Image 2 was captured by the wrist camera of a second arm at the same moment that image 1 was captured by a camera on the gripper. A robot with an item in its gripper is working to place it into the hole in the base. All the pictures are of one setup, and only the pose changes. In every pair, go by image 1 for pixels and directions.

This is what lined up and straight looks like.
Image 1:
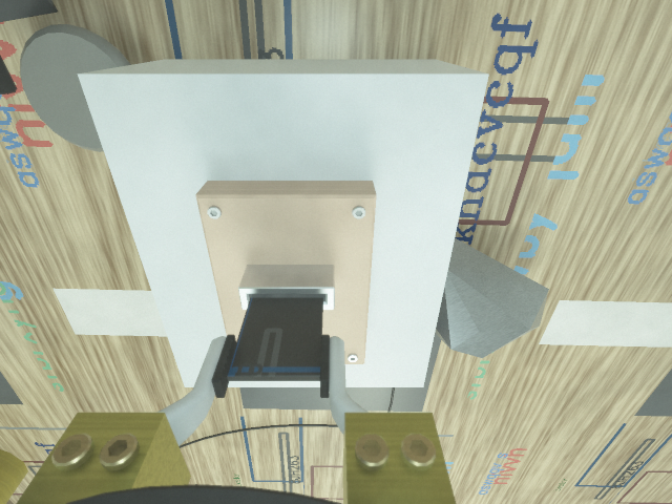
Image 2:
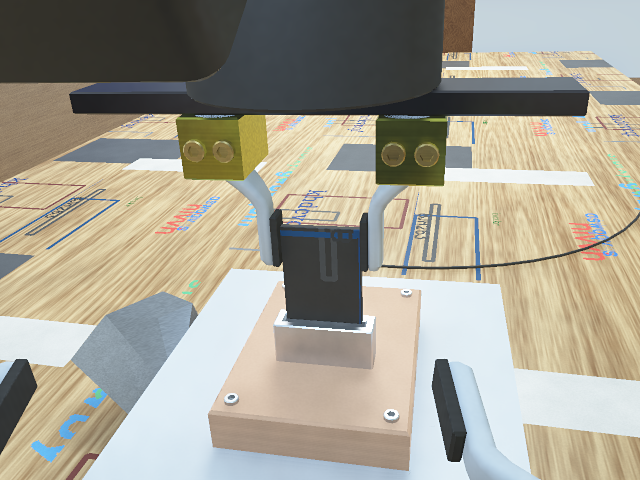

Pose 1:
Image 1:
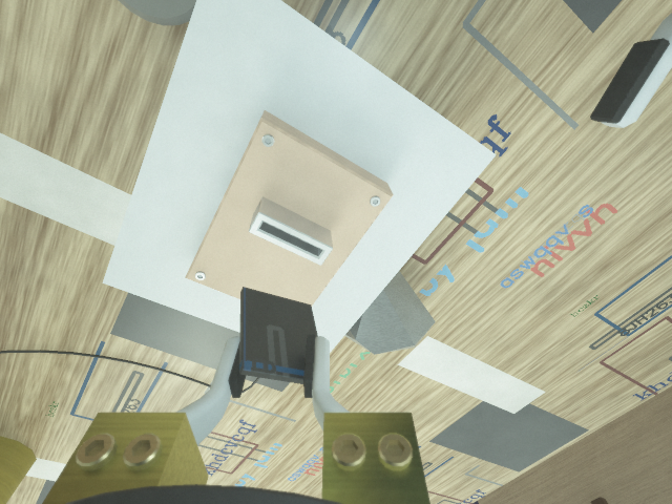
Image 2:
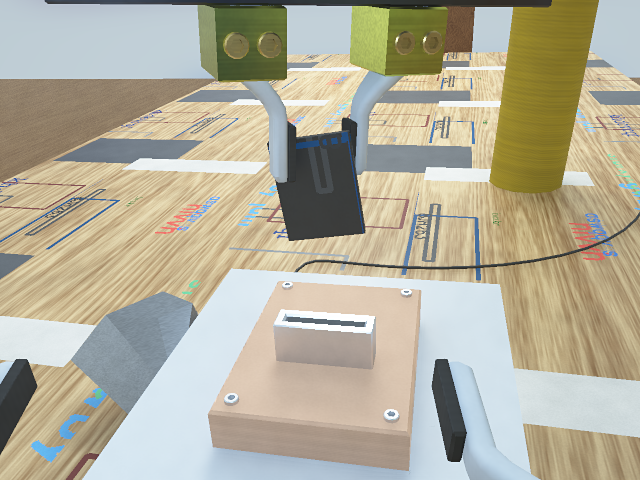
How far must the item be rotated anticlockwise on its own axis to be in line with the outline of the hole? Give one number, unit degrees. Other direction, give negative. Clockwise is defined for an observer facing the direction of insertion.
-3
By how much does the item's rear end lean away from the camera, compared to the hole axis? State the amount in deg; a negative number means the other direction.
1
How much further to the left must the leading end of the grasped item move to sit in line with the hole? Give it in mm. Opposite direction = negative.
-3.4
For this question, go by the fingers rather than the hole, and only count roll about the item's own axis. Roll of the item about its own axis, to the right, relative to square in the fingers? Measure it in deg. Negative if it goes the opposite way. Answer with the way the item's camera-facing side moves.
28
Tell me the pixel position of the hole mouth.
(291, 240)
